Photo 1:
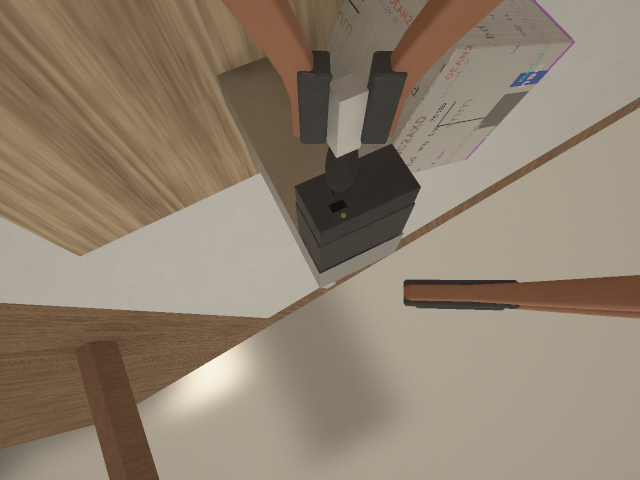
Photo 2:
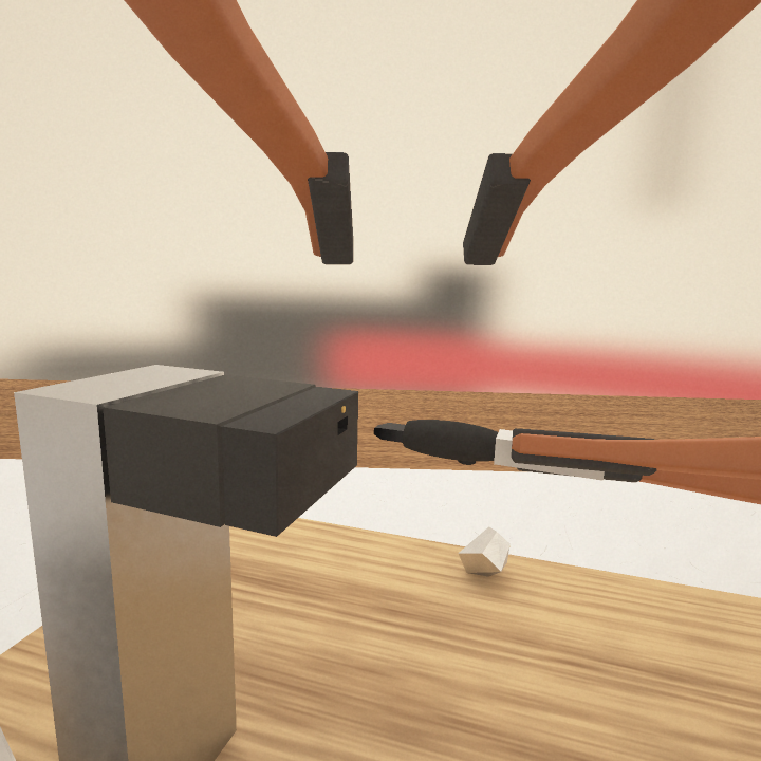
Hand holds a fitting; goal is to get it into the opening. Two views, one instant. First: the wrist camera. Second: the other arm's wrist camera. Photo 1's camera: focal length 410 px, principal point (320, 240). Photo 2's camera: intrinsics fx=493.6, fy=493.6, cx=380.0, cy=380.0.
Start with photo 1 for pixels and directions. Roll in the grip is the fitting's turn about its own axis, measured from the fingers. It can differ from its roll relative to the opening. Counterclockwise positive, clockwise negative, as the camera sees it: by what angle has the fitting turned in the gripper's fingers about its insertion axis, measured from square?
26°
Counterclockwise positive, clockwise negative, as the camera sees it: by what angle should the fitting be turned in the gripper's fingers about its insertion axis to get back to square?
-26°
